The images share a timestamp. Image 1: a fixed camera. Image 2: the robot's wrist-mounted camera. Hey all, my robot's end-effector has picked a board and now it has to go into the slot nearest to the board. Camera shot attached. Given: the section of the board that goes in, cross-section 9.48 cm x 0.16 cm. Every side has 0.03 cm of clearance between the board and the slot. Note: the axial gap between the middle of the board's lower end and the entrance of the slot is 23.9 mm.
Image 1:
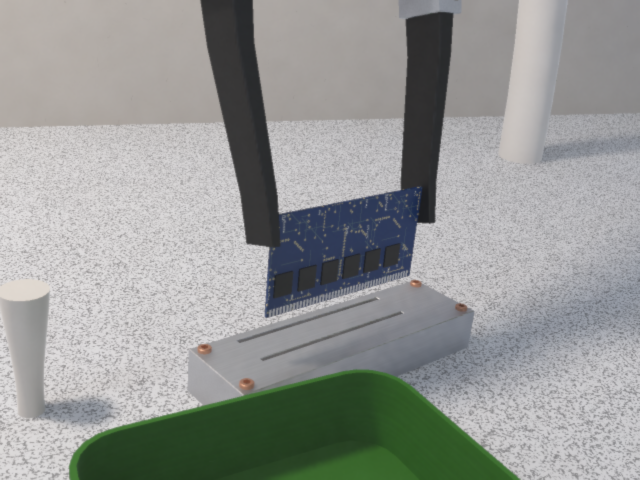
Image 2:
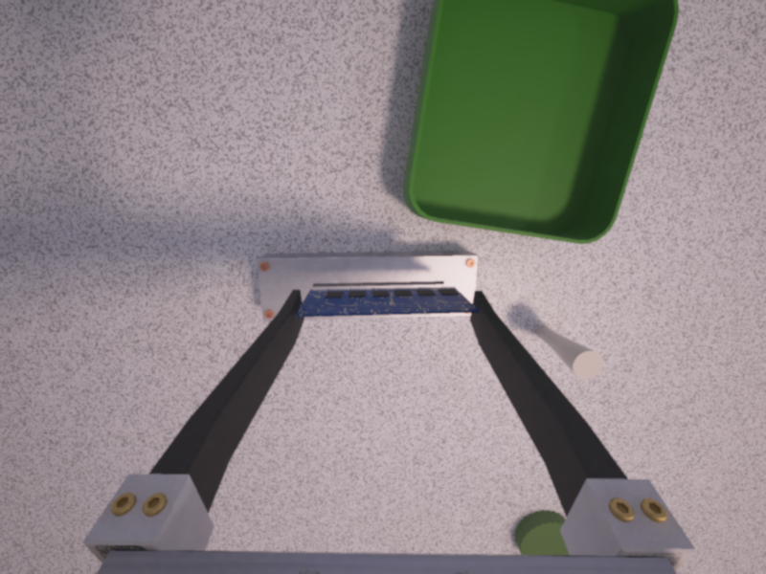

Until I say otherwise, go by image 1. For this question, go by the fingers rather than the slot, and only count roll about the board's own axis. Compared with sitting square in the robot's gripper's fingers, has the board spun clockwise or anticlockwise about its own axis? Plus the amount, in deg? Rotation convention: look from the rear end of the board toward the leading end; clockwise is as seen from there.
anticlockwise, 1°

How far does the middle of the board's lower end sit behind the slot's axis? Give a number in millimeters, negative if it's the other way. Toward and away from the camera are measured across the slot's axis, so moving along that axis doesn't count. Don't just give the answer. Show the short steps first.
Image 1: leading end at [342, 295], slot at [337, 334]
Image 2: leading end at [383, 289], slot at [379, 284]
Let g be the gap along the axis, d the offset away from image 1's camera, and s the offset to the right in image 1
s ≈ 0.4 mm
In image 1 it looks 19.4 mm out along the axis: 0.88 g + 0.48 d = 19.4
In image 2 it looks 2.2 mm across the axis (right is positive): -0.79 d - 0.61 s = 2.2
Solving: g = 23.7 mm, d = -3.1 mm
Final answer: -3.1

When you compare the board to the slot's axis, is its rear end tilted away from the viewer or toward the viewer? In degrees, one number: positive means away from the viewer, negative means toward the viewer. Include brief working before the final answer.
Leading end at [342, 295]
50 mm back along its center line: [352, 200]
If it were straight, that would be at [352, 200]
The difference has a component of 0.0 px away from the viewer
At about 0.68 px/mm, that's 0.0 / 0.68 = 0.0 mm
Its rear end leans asin(0.0 / 50) = 0° that way
Final answer: 0
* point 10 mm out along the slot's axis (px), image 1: [339, 316]
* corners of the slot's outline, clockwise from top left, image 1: [263, 357], [398, 312], [401, 313], [266, 359]
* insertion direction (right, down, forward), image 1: [-0.09, 0.92, 0.38]
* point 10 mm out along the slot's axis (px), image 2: [379, 287]
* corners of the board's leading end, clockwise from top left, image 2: [314, 289], [450, 286], [450, 288], [314, 291]
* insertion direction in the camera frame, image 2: [-0.05, -0.25, 0.97]
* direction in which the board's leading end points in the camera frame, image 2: [-0.05, -0.25, 0.97]
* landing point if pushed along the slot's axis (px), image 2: [381, 280]
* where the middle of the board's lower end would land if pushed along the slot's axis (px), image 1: [337, 336]
